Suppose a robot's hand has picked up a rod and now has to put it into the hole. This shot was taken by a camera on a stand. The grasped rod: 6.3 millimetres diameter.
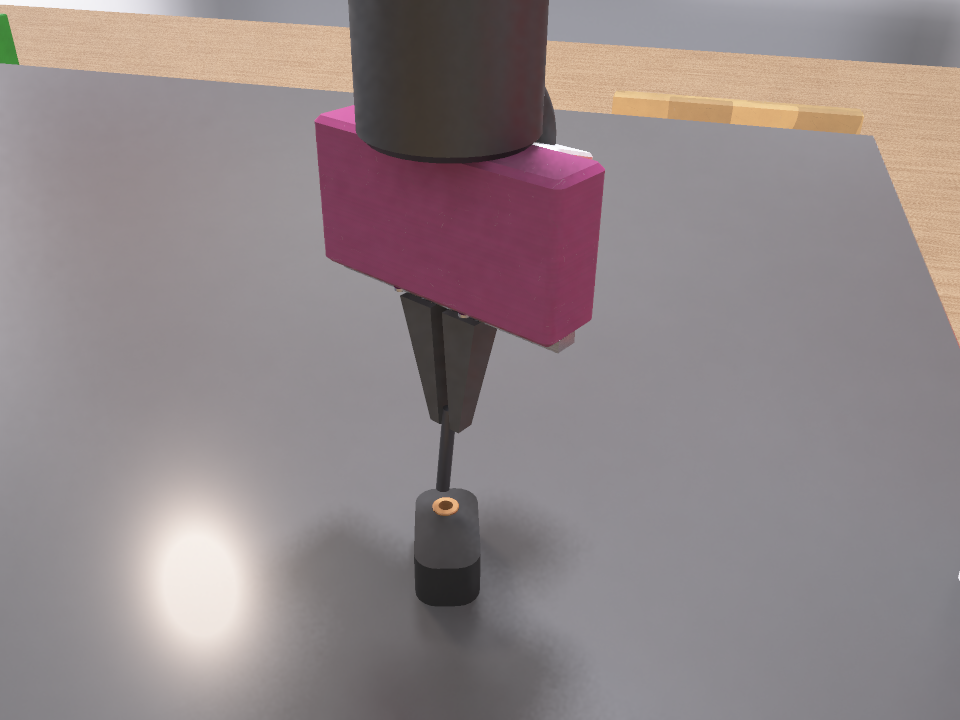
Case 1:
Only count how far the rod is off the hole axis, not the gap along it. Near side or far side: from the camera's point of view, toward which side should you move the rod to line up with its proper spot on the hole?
Near side
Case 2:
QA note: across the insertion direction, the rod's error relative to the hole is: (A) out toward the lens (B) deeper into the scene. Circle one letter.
B
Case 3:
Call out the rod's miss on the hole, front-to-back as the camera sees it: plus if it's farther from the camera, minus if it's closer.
+1.9 mm
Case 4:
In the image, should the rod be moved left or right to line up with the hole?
Right
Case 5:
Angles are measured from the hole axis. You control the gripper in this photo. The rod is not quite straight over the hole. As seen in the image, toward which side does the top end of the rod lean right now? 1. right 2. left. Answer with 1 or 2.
1
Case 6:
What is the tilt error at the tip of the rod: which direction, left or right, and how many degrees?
Left, 5°
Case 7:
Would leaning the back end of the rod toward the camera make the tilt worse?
No
